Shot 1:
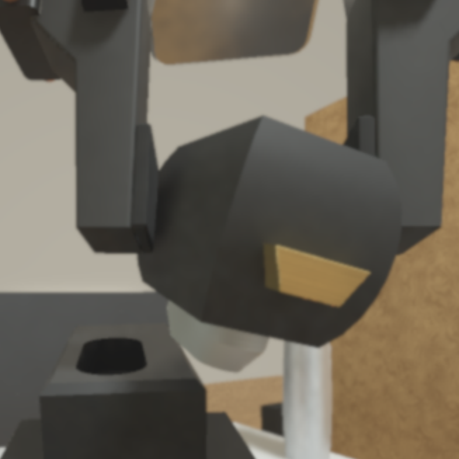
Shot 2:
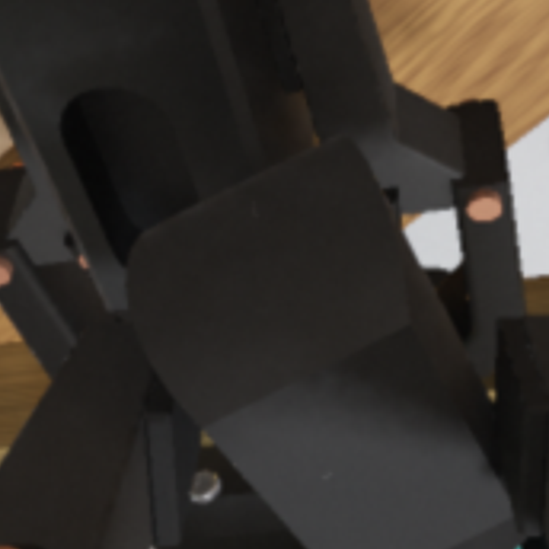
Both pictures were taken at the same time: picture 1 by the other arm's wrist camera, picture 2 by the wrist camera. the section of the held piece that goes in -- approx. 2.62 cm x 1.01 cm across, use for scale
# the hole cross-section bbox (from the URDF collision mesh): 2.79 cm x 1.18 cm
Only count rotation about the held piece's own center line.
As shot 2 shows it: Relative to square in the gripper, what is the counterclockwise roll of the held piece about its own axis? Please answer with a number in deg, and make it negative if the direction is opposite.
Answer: 22
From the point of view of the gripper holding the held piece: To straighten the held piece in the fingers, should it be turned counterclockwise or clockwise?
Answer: clockwise
